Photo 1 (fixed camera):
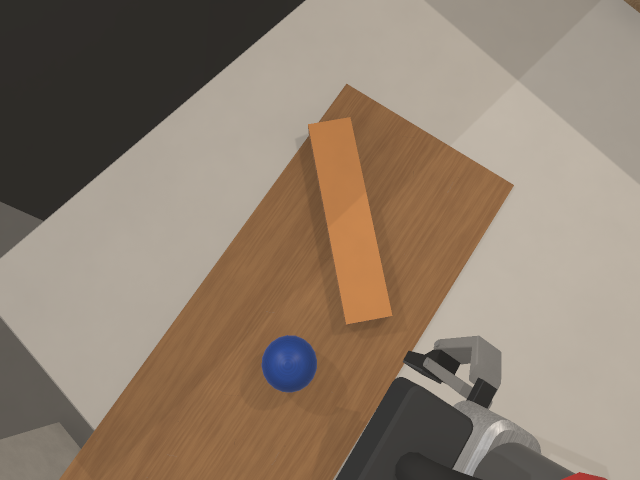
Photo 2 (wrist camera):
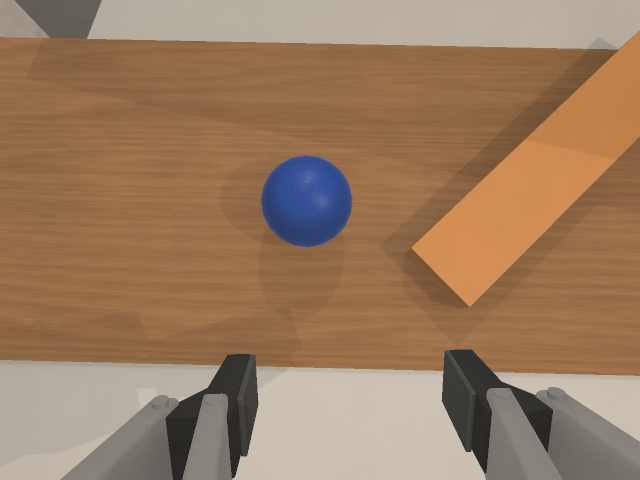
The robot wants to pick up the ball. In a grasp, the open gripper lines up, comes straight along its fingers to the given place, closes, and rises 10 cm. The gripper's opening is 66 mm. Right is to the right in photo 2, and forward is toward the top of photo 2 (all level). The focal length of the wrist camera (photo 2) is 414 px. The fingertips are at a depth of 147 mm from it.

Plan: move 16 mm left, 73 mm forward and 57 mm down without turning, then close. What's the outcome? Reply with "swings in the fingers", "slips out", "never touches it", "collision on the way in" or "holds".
holds

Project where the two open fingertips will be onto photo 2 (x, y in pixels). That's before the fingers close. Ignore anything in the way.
(246, 219) and (372, 217)

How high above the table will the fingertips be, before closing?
27 mm
